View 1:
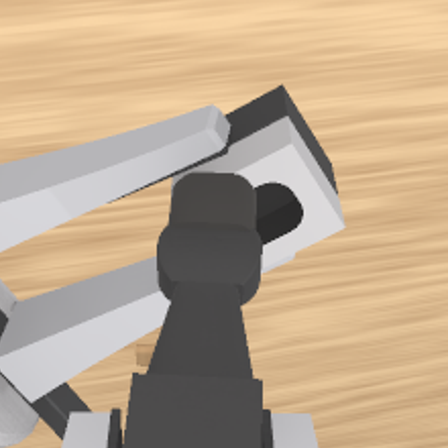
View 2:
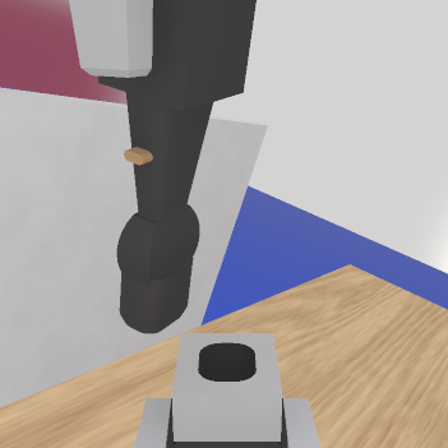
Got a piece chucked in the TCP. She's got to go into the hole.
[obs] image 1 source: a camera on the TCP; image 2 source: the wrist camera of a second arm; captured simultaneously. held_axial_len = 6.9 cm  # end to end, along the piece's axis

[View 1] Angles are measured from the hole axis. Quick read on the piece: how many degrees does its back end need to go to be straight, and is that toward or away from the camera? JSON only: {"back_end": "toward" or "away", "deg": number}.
{"back_end": "toward", "deg": 11}

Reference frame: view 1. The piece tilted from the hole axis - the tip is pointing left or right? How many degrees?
Right, 4°

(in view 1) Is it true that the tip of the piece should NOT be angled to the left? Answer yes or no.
no

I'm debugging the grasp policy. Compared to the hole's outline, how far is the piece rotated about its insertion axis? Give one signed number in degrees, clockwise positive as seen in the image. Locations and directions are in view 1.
32°

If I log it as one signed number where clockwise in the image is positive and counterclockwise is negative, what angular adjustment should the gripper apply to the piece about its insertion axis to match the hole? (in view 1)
-32°

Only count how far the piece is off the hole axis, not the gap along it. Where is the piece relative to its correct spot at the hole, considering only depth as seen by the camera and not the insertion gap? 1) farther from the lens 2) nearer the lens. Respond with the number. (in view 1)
2

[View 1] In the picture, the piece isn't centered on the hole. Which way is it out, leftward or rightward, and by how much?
Leftward, 7.1 mm

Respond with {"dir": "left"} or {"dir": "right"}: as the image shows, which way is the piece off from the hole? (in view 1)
{"dir": "left"}
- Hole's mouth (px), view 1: (258, 217)
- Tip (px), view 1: (214, 191)
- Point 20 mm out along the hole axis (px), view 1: (264, 285)
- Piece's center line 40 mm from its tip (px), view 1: (199, 393)
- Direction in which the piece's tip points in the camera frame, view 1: [0.05, -0.68, 0.73]
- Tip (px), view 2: (153, 316)
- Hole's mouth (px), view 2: (227, 361)
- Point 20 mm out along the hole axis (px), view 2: (227, 266)
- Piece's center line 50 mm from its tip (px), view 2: (176, 43)
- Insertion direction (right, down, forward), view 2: [0.00, 0.93, 0.38]
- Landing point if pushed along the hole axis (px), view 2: (155, 363)
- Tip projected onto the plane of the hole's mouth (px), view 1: (214, 159)

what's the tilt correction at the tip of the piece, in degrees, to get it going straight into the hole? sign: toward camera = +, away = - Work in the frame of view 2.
+9°
